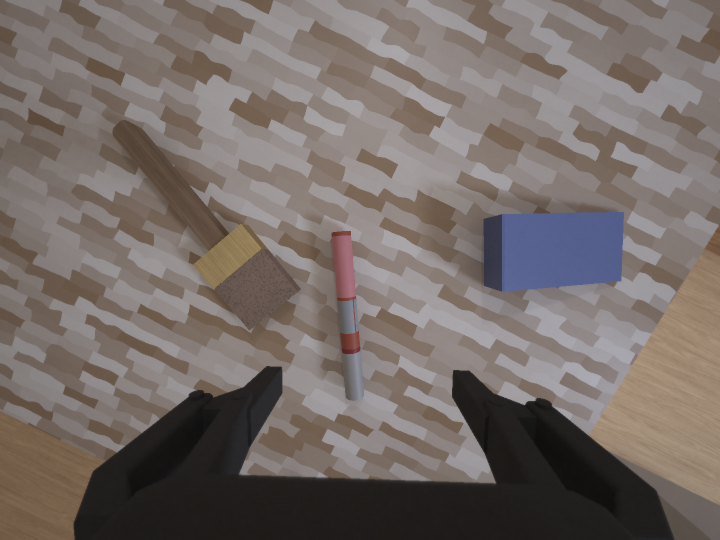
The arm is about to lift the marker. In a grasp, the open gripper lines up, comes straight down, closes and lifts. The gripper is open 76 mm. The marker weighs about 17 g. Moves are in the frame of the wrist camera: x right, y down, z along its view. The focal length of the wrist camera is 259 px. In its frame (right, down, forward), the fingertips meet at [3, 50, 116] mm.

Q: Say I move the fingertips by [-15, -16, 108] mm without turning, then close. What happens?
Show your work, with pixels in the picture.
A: Open fingertips: [301, 309] and [389, 310]
Their height above the table: 2 mm
Way in: clear.
The fingers overlap it by 14 mm from their tips.
Width at the pads: 16 mm
Once gripped, the pads press on it head-on.
Weight: about 17 g
Center of mass: [348, 316], 4 mm horizontally from the middle of where it's gripped
The pads can hold that.
Answer: It's held firmly, and lifts cleanly.
